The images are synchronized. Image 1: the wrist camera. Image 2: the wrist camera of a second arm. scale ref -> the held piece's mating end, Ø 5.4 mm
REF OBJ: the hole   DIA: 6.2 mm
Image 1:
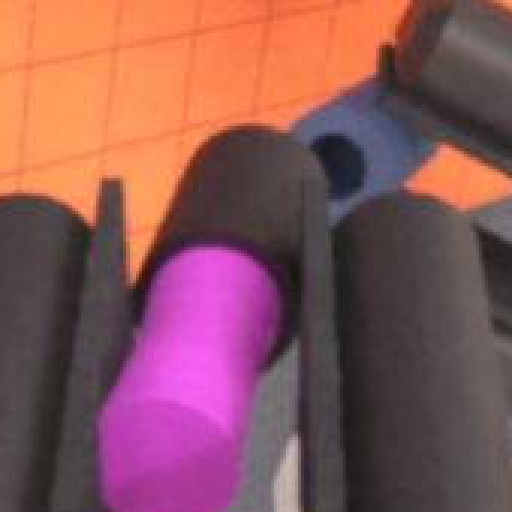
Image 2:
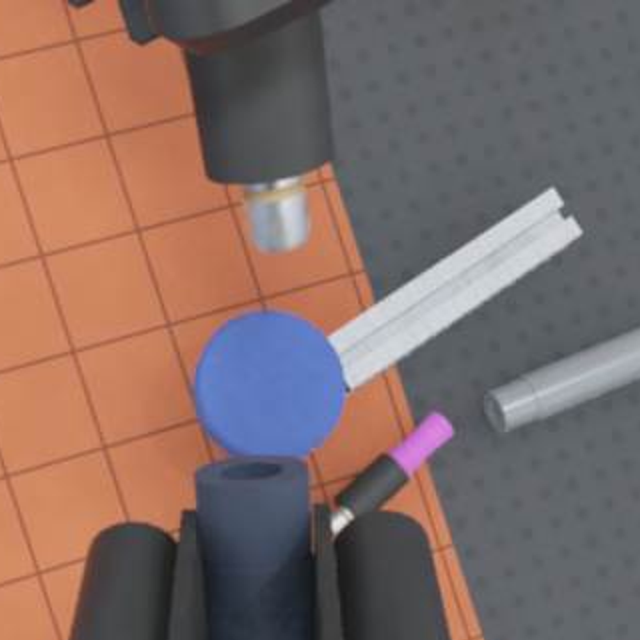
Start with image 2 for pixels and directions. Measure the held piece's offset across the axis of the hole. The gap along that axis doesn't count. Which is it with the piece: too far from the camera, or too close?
Too far from the camera, 2.1 mm.
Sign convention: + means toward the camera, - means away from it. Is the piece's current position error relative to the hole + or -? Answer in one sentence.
The error is -.
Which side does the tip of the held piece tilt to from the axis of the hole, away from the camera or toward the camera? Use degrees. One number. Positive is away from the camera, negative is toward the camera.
+14.1
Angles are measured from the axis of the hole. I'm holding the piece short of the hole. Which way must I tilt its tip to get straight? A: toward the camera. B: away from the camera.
A
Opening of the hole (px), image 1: (333, 167)
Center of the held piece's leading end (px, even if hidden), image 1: (265, 158)
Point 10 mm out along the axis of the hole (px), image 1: (301, 190)
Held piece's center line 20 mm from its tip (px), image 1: (227, 271)
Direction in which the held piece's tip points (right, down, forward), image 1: [0.19, -0.46, 0.87]
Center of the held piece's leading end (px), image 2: (280, 243)
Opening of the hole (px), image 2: (251, 470)
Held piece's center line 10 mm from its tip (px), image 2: (264, 122)
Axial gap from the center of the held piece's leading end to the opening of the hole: 19.7 mm
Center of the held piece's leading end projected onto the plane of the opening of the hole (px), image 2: (293, 461)
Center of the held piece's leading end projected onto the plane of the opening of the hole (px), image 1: (333, 116)
